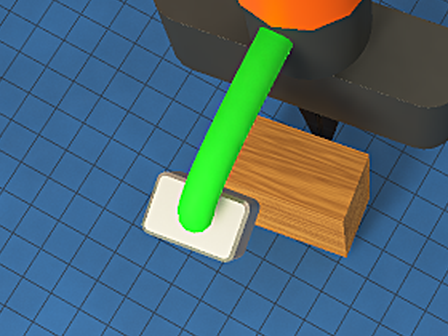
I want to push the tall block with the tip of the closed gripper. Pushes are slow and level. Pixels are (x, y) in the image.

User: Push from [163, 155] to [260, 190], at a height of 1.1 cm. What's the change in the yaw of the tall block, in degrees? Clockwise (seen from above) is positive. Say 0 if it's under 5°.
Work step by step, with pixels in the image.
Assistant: In the image, it goes mostly right.
The center of mass is at [294, 186]. Projected to the push's height, it's at [297, 200].
The push's line passes through the center of mass.
Pushing right, through the center of mass, slides it with almost no turn.
Answer: 0
